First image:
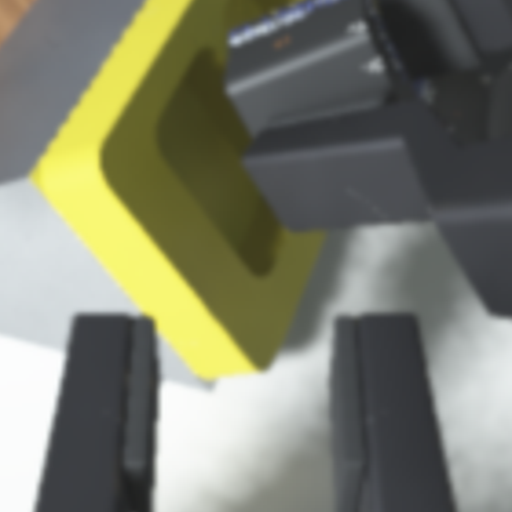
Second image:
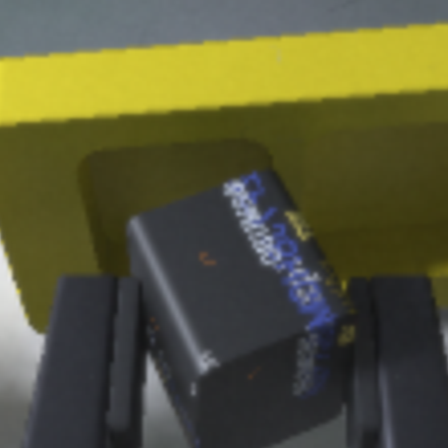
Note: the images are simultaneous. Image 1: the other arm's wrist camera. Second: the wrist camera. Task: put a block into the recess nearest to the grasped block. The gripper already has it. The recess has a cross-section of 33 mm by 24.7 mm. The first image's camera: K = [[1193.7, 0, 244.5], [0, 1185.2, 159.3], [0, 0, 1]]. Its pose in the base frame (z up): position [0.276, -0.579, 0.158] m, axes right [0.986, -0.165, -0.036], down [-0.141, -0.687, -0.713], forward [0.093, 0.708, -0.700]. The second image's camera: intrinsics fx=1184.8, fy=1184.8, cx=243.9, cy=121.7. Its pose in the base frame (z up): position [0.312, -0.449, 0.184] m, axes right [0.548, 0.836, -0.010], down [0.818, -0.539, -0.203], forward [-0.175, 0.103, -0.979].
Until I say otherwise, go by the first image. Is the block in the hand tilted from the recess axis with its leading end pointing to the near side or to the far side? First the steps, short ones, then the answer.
If it were straight, the block would be seen about 56° from end-on
It's seen about 76° from end-on
Its rear end leans 76 - 56 = 20° to the far side, so its leading end points to the near side
Final answer: Near side
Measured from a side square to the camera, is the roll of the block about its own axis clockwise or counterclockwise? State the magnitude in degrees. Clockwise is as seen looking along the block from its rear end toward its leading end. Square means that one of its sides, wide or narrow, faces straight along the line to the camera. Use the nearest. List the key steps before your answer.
Across its leading end, its midline runs from (228, 53) to (306, 195)
Square to the camera, that would run from (235, 42) to (301, 211)
So it's rolled about 28° counterclockwise
Final answer: 28 degrees counterclockwise
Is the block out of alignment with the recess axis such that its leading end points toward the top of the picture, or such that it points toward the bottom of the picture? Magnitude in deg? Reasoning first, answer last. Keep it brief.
Leading end at (268, 127)
20 mm back along its center line: (390, 79)
If it were straight, that would be at (380, 98)
The difference has a component of 16.8 px toward the top of the picture
At about 6.81 px/mm, that's 16.8 / 6.81 = 2.5 mm
Its rear end leans asin(2.5 / 20) = 7° that way, so its leading end points toward the bottom of the picture
Final answer: 7 degrees down
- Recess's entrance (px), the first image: (235, 161)
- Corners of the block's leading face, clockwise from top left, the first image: (232, 24), (306, 162), (305, 231), (224, 85)
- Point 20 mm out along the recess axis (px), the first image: (342, 136)
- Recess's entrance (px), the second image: (183, 225)
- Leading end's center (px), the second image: (204, 254)
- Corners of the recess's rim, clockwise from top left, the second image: (70, 151), (271, 135), (279, 288), (106, 302)
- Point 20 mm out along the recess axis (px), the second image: (187, 356)
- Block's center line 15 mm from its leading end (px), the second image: (253, 352)
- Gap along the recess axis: 7.2 mm
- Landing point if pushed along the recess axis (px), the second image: (202, 209)
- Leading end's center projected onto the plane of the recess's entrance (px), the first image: (231, 136)
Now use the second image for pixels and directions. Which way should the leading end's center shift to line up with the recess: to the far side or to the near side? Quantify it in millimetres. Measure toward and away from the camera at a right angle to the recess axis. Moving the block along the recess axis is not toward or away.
3.1 mm to the far side
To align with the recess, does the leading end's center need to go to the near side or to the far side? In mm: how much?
3.1 mm to the far side
